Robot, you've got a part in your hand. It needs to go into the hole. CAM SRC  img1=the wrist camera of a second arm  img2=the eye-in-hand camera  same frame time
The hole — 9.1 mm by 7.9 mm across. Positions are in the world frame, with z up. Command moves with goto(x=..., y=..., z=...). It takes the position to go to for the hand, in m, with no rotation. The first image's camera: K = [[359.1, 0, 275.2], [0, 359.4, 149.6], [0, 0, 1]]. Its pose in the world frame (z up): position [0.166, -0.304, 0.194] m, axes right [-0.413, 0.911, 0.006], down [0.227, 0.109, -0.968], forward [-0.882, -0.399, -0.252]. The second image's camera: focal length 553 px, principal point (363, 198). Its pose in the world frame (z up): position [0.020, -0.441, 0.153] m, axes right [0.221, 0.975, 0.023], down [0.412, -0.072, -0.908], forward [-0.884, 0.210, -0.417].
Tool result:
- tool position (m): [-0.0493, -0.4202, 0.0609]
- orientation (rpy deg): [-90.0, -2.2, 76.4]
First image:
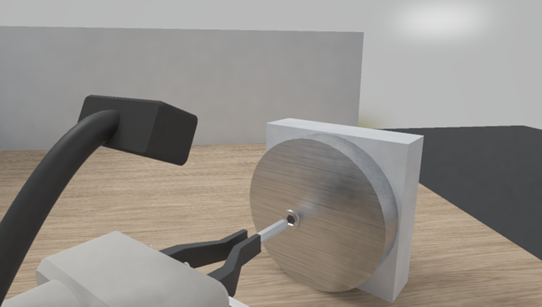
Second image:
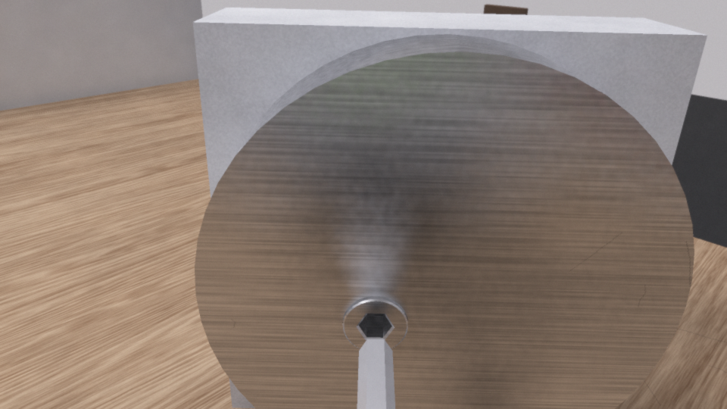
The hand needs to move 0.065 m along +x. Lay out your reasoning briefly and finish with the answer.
Now at [-0.0493, -0.4202, 0.0609]
Move by [0.0650, 0.0000, 0.0000]
x: -0.0493 + 0.0650 = 0.0157
y: -0.4202 + 0.0000 = -0.4202
z: 0.0609 + 0.0000 = 0.0609
So: goto(x=0.0157, y=-0.4202, z=0.0609)
